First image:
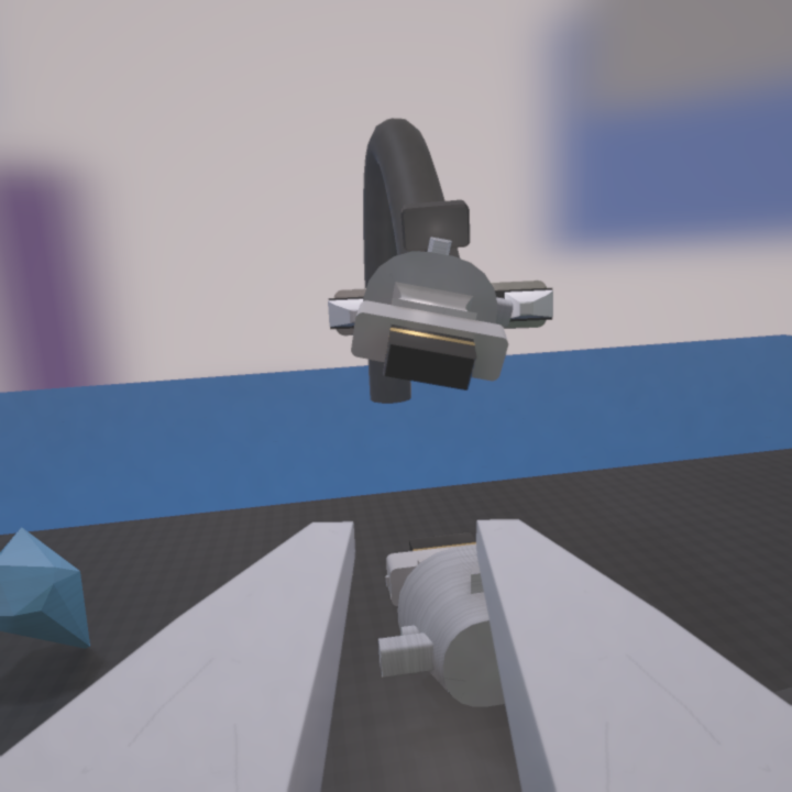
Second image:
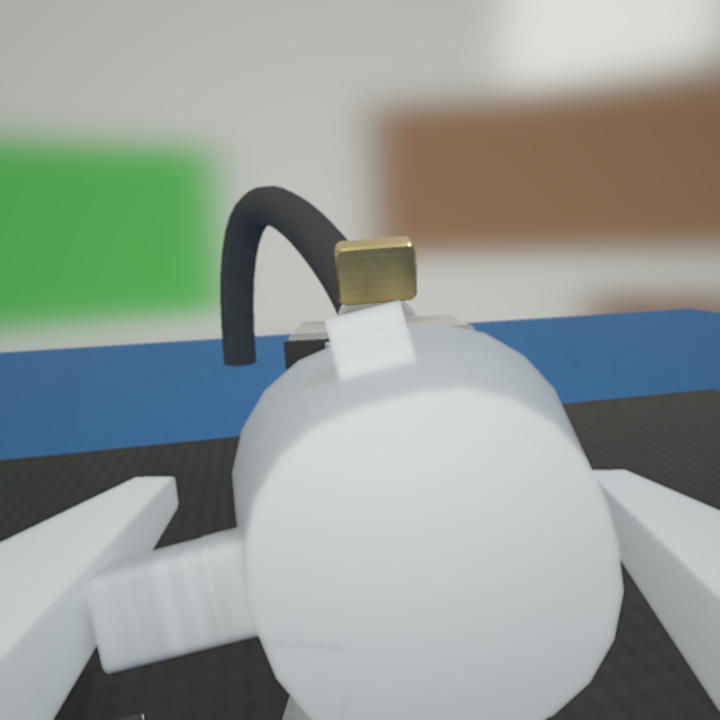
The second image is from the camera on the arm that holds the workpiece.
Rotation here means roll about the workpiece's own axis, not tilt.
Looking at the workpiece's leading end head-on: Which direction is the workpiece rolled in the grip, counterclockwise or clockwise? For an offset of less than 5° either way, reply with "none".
Clockwise
